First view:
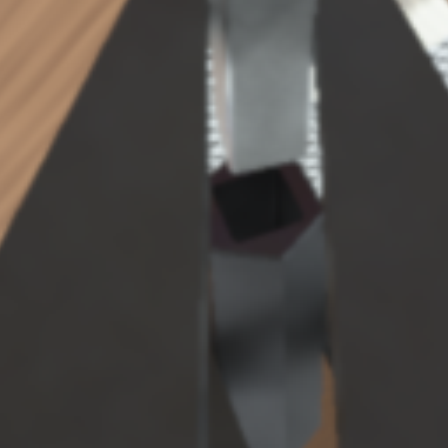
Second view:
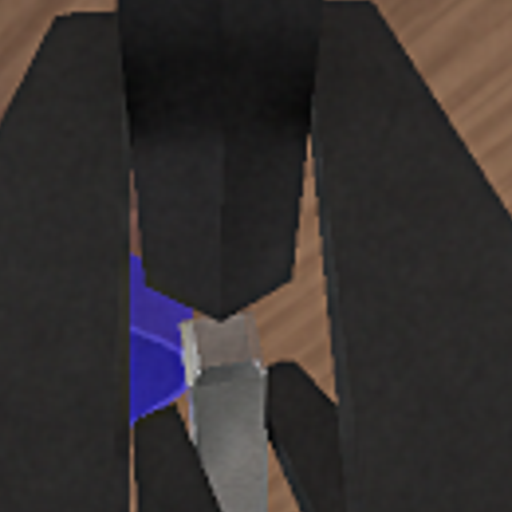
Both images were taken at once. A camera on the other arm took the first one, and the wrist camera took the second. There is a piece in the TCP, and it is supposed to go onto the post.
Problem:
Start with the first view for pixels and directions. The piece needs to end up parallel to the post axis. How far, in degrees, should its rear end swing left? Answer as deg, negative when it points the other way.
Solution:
1
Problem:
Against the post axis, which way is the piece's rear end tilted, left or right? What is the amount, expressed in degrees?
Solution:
1° right
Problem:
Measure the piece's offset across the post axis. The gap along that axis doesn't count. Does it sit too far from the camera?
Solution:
Yes.
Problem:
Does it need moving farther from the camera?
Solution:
No.
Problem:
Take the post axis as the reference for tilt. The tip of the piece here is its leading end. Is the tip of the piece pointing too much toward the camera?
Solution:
No
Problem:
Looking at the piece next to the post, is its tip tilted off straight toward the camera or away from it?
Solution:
Its tip is tilted off away from the camera.
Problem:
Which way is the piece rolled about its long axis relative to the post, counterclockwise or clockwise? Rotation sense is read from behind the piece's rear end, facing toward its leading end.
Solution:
clockwise
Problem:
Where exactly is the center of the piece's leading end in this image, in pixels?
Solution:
(256, 203)
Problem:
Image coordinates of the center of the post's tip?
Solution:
(261, 138)
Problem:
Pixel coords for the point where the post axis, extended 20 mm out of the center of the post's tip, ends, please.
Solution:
(262, 253)
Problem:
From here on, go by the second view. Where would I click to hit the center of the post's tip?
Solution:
(221, 341)
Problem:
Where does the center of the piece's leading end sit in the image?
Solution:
(217, 246)
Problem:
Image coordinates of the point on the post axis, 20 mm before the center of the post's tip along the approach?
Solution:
(212, 196)
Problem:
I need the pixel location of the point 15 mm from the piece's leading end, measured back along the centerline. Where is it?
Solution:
(217, 141)
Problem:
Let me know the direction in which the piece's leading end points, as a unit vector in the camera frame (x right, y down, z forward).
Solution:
[-0.01, 0.58, 0.81]
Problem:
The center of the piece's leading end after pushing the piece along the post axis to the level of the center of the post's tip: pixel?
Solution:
(222, 330)
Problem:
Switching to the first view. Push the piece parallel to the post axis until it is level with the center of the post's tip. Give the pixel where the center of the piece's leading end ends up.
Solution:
(255, 128)
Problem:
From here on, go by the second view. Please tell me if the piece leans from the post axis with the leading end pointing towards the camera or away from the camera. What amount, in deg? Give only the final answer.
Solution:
7° away
